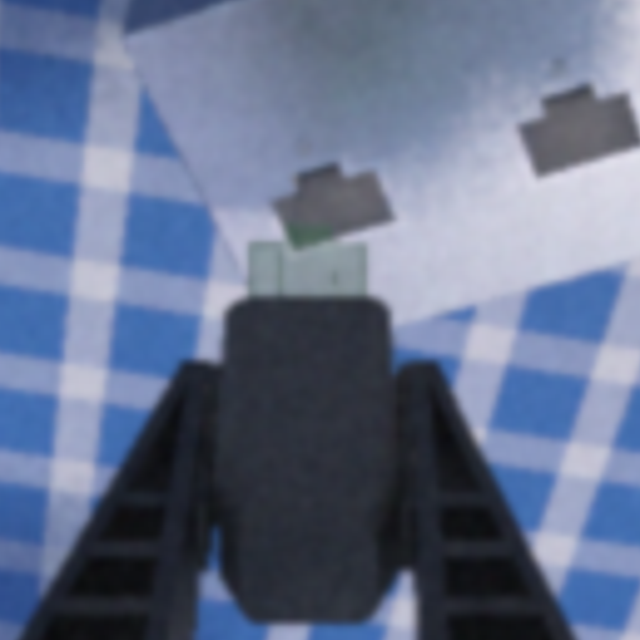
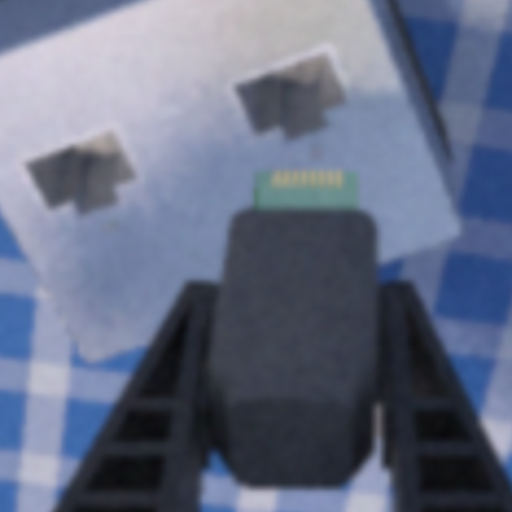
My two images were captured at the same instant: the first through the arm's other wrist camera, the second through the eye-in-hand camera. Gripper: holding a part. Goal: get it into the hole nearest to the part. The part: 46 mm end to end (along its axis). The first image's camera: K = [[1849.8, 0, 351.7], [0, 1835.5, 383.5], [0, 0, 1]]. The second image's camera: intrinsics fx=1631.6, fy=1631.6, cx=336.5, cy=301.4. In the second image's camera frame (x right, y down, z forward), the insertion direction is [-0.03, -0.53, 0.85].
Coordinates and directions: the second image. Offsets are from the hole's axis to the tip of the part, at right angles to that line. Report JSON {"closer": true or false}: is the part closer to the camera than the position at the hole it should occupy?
{"closer": false}
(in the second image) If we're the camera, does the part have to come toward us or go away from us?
toward us
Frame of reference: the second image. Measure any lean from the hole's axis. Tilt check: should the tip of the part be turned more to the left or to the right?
left
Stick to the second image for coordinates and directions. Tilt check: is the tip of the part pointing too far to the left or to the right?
right
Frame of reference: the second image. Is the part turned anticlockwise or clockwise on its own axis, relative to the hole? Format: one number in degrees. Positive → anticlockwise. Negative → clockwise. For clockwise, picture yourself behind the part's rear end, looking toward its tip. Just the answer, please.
-21.0
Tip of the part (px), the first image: [308, 267]
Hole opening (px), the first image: [333, 210]
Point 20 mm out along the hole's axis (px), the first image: [325, 318]
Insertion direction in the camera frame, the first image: [0.03, -0.62, 0.78]
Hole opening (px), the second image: [290, 94]
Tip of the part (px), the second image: [308, 194]
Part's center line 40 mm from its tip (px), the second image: [293, 406]
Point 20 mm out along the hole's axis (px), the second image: [292, 170]
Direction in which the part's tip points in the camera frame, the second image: [0.02, -0.55, 0.83]
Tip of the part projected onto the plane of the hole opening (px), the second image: [306, 127]
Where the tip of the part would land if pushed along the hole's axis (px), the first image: [315, 175]
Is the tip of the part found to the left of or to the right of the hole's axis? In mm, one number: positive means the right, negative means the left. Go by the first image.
-2.2
